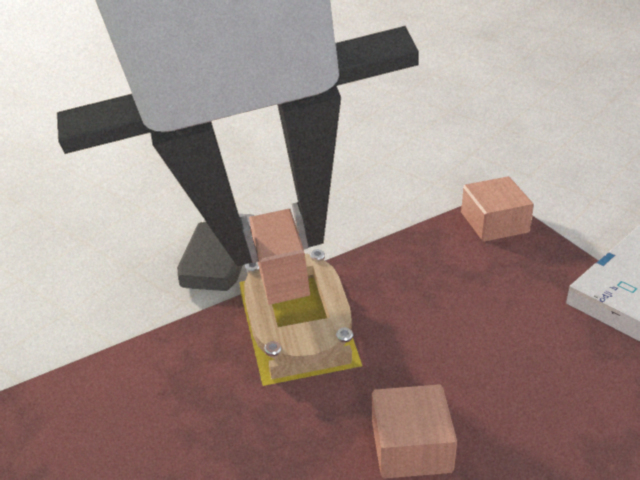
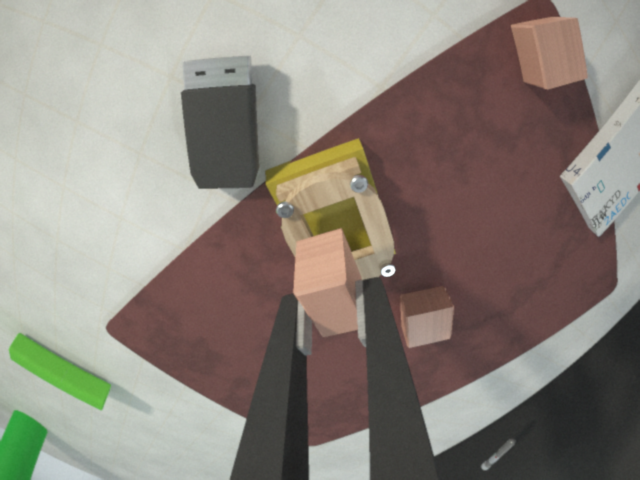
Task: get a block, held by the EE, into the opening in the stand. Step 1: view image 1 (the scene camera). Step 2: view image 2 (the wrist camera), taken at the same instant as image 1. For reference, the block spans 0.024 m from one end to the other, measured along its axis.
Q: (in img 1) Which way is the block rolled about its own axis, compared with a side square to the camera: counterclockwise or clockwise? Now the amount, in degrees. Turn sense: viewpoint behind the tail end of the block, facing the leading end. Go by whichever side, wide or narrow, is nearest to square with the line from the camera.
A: Counterclockwise, 5 deg

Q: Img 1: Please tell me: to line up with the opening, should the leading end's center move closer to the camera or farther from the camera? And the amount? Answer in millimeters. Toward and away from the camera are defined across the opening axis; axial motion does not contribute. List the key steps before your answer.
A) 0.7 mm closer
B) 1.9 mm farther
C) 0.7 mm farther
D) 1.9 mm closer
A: Img 1: leading end at (283, 278), opening at (296, 295)
Img 2: leading end at (330, 258), opening at (339, 235)
Let g be the gap along the axis, d the offset away from img 1's camera, and s the offset to the right in img 1
s ≈ -4.6 mm
In img 1 it looks 6.5 mm out along the axis: 0.68 g + 0.73 d + 0.01 s = 6.5
In img 2 it looks 7.2 mm out along the axis: 0.63 g - 0.78 d - 0.01 s = 7.2
Solving: g = 10.4 mm, d = -0.7 mm
Final answer: C

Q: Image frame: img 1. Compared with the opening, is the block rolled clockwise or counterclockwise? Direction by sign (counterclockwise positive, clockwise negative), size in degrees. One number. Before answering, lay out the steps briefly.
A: Across its leading end, its midline runs from (265, 282) to (301, 274)
Matched to the opening, that would run from (265, 282) to (301, 274)
So it's rolled about 0°
Final answer: 0
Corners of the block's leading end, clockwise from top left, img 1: (259, 262), (295, 254), (307, 295), (270, 304)
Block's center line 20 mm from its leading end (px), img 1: (277, 240)
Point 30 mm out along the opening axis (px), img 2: (351, 296)
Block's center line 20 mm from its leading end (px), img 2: (332, 303)
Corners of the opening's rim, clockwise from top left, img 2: (299, 215), (354, 196), (374, 253), (327, 269)
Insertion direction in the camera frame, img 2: [-0.07, -0.62, 0.78]
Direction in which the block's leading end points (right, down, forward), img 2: [-0.01, -0.64, 0.76]
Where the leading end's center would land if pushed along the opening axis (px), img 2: (327, 239)
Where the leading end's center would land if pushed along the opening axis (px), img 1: (284, 297)

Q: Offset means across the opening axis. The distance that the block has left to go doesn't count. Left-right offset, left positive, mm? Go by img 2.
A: 4.5 mm

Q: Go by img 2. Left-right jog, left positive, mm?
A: -4.5 mm

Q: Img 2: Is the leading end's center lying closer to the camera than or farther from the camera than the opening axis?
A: Farther
